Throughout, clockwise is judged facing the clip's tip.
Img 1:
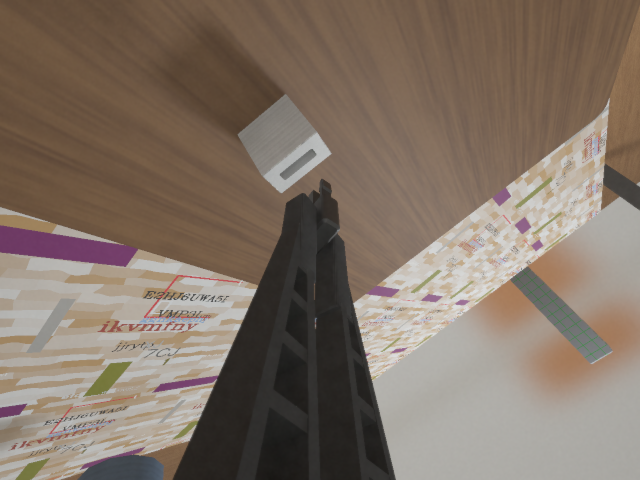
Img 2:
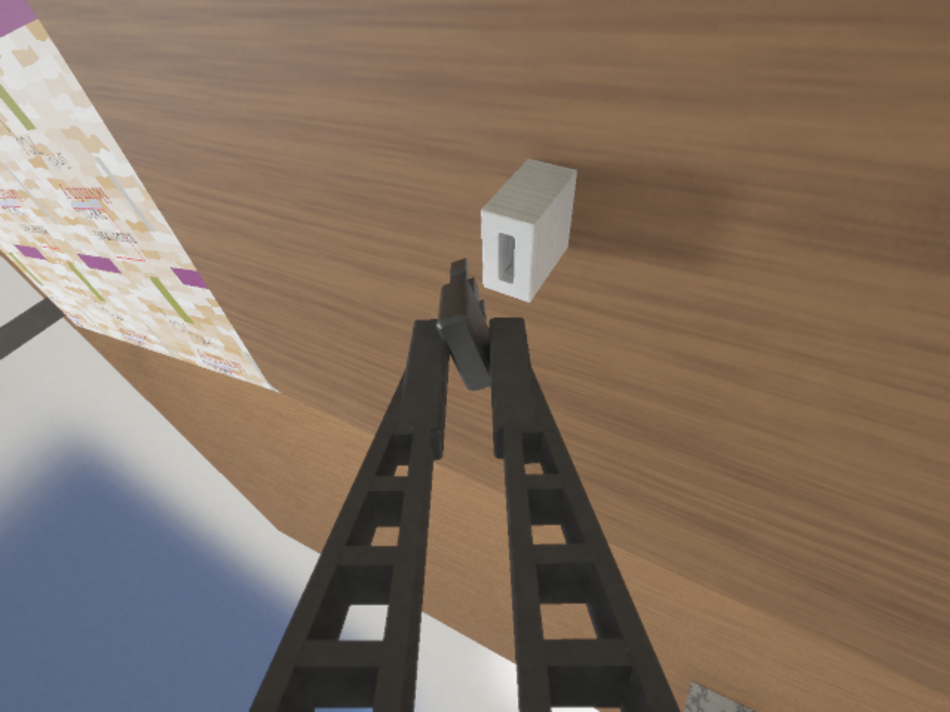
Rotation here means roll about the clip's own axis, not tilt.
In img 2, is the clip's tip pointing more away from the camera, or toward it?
Away

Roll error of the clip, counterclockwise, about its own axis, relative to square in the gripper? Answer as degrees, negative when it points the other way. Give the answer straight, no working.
-19.1

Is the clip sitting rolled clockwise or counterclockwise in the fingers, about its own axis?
Clockwise
